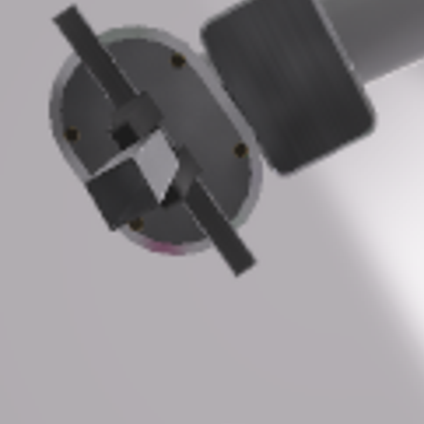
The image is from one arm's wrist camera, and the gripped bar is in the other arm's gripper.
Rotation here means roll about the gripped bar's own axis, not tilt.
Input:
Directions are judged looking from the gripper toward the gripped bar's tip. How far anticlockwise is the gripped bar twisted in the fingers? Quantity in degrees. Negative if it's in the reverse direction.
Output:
+6

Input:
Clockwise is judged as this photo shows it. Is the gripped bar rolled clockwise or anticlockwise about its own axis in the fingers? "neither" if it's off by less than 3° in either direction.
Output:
clockwise

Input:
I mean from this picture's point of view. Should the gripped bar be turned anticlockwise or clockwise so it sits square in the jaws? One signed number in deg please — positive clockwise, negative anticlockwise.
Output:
-6
